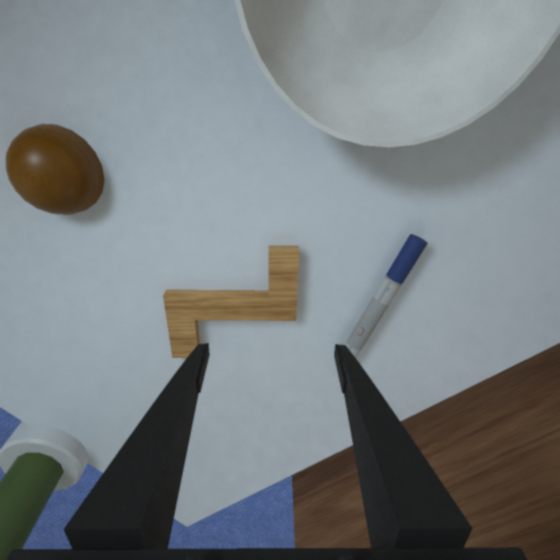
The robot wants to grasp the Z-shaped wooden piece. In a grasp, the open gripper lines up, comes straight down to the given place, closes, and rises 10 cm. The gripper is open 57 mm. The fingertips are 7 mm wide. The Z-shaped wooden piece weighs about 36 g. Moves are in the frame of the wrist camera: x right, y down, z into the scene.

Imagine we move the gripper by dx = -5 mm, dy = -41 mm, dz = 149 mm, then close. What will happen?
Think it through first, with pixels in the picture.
Open fingertips: [237, 268] and [303, 269]
Their height above the table: 7 mm
Way in: clear.
The fingers overlap it by 4 mm from their tips.
Width at the pads: 25 mm
Once gripped, the pads press on it head-on.
Weight: about 36 g
Center of mass: [231, 305], 59 mm horizontally from the middle of where it's gripped
The pads can hold that.
Answer: It's held firmly, and lifts cleanly.

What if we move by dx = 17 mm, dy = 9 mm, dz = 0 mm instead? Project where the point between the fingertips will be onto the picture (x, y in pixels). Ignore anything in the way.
[310, 368]

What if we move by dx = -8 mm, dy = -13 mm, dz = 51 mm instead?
[261, 311]

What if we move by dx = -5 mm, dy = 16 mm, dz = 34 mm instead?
[264, 365]

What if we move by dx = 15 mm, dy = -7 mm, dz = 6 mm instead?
[303, 332]
